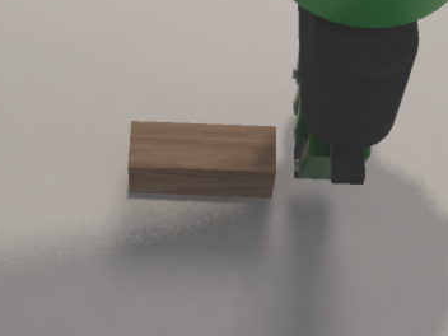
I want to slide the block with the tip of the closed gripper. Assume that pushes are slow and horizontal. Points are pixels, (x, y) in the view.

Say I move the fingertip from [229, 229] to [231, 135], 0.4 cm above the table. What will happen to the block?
It slides, and turns counterclockwise by about 60° (seen from above).
